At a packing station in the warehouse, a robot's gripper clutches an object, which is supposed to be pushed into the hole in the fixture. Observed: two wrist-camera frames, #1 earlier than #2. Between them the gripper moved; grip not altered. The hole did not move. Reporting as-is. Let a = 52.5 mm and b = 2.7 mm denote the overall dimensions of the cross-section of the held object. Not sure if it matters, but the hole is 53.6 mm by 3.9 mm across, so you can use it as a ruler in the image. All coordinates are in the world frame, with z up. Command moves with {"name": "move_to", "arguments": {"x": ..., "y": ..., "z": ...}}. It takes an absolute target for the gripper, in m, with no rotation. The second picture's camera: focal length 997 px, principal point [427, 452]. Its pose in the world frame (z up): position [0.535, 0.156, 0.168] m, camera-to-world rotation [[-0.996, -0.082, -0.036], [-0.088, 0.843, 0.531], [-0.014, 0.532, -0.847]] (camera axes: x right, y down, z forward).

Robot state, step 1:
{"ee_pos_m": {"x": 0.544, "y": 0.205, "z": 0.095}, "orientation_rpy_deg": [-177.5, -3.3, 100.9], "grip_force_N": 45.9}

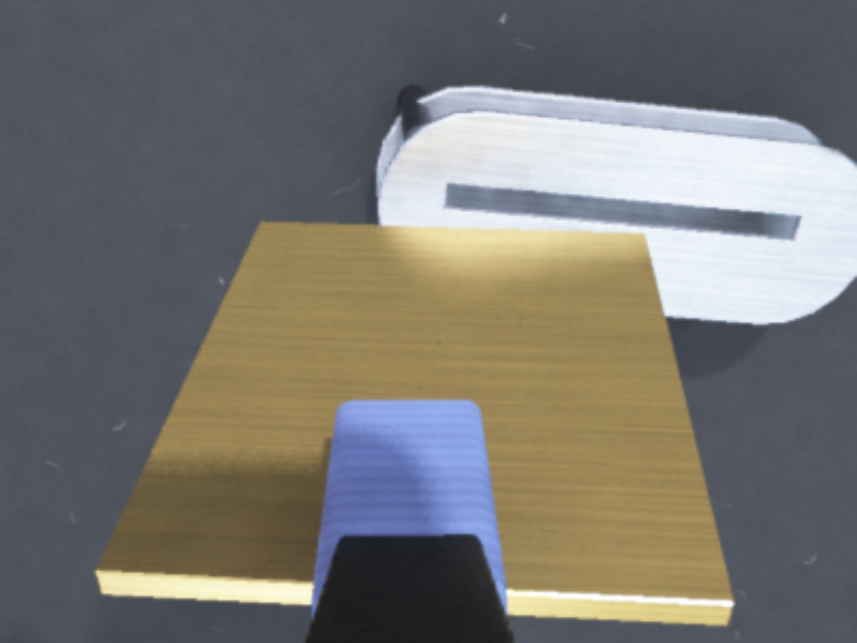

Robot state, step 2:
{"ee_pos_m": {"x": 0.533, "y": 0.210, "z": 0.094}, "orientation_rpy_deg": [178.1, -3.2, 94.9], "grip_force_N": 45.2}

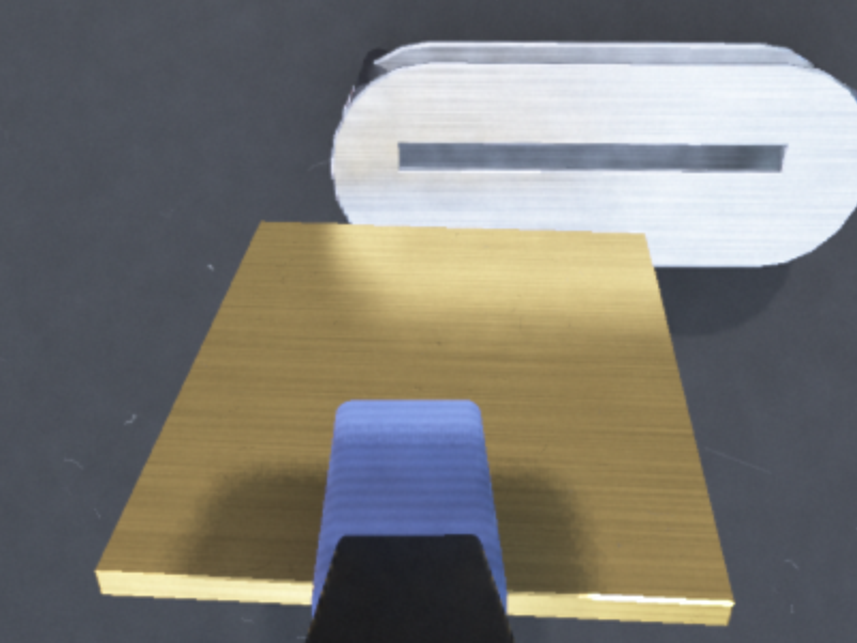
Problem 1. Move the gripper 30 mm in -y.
{"name": "move_to", "arguments": {"x": 0.533, "y": 0.180, "z": 0.094}}
